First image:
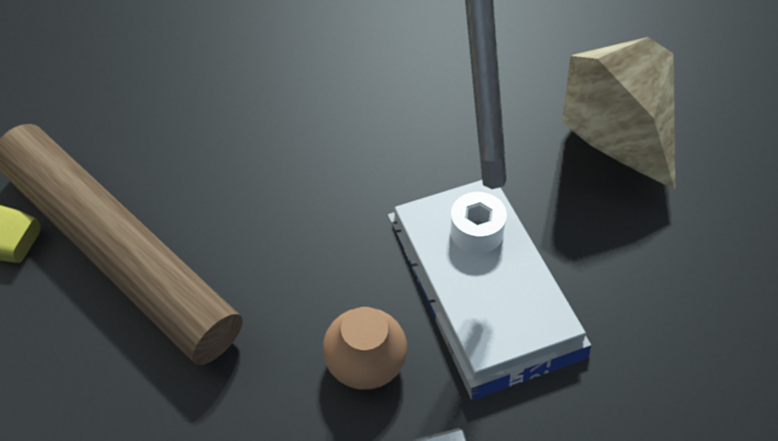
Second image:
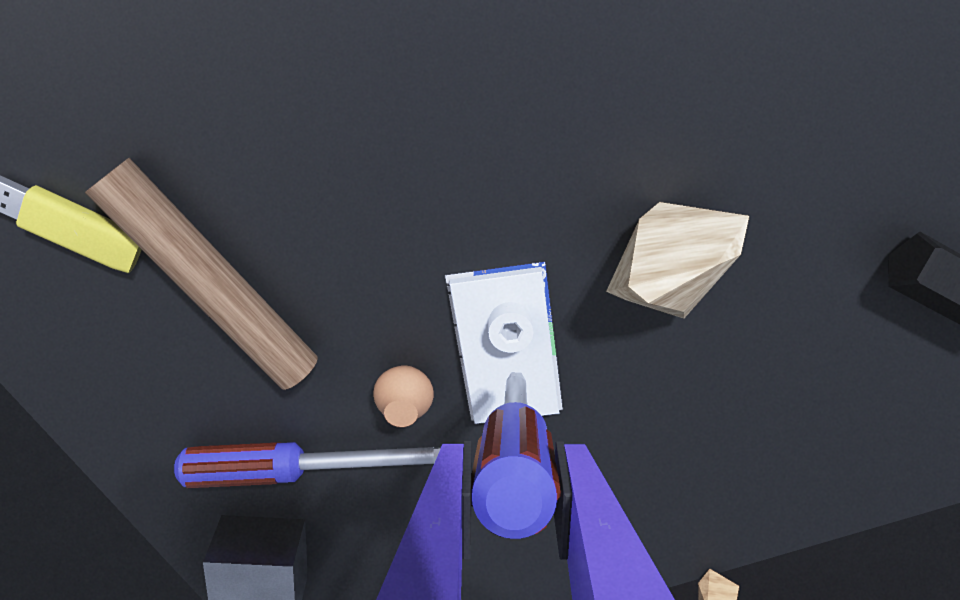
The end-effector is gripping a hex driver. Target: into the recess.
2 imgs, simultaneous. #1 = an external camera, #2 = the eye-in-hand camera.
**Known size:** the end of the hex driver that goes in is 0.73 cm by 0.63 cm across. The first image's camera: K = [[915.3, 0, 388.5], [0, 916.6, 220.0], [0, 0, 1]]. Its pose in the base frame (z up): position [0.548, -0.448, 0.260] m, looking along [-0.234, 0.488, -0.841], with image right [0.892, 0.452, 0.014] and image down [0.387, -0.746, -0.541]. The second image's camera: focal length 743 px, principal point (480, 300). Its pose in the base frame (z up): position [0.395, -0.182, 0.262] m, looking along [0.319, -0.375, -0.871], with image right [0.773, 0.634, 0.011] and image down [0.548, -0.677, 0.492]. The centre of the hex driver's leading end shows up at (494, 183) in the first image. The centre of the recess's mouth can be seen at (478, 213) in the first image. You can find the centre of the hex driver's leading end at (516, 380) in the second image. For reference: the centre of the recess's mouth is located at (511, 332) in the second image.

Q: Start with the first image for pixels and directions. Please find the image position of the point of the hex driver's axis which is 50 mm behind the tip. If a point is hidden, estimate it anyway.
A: (481, 23)

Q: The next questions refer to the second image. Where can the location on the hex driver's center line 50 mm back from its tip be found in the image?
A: (515, 413)

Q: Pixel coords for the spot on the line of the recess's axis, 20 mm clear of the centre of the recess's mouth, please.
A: (513, 358)

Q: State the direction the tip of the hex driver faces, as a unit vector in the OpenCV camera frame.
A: [0.05, -0.09, 0.99]

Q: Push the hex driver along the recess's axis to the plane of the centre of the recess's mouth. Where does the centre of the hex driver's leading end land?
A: (513, 349)

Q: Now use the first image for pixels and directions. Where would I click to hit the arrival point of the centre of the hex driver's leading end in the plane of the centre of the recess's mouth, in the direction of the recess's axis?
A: (488, 231)

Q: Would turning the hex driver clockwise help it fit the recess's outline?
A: No.

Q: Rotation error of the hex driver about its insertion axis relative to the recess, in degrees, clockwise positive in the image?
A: +8.7

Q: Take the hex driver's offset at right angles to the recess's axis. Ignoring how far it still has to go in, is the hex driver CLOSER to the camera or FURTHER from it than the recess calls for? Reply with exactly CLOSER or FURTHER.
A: CLOSER

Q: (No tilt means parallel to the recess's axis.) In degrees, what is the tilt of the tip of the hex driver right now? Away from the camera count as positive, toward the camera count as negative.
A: -17.5°
